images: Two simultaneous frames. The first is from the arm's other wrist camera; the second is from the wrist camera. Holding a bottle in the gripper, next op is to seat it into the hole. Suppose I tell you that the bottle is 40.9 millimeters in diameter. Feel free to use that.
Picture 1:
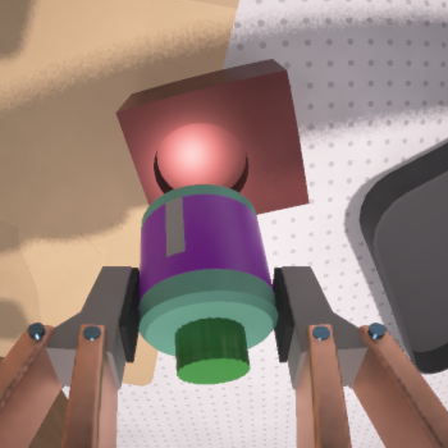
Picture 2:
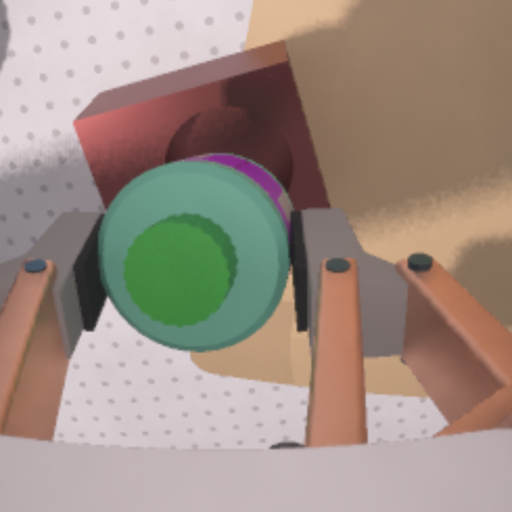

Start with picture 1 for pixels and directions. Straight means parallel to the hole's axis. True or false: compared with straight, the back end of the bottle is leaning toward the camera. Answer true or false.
false
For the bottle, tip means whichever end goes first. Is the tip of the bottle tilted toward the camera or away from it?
toward
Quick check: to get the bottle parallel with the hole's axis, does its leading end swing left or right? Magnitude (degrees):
5 deg right
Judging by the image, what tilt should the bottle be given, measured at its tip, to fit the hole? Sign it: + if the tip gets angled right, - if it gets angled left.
5°
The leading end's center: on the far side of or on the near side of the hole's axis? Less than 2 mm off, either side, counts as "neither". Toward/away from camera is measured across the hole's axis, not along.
neither
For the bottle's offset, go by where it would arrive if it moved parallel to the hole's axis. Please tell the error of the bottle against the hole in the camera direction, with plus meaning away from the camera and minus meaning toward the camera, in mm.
+1.1 mm
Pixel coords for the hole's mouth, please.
(201, 168)
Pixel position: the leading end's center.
(199, 223)
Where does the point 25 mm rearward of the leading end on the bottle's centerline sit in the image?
(204, 282)
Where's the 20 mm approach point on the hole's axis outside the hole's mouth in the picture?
(200, 187)
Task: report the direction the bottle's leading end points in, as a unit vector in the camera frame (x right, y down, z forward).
[-0.08, -0.76, 0.64]
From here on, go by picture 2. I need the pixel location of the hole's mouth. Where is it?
(228, 168)
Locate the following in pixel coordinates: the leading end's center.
(220, 228)
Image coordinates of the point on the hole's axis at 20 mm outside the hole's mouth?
(225, 192)
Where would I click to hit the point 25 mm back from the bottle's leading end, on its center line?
(204, 245)
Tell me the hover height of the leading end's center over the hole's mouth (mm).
47.2
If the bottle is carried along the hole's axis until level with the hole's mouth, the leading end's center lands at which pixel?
(229, 165)
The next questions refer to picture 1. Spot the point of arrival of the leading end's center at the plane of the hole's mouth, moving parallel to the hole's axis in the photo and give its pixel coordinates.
(200, 171)
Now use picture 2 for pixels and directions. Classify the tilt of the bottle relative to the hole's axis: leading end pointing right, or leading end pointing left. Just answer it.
right
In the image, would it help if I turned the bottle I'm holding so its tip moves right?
No
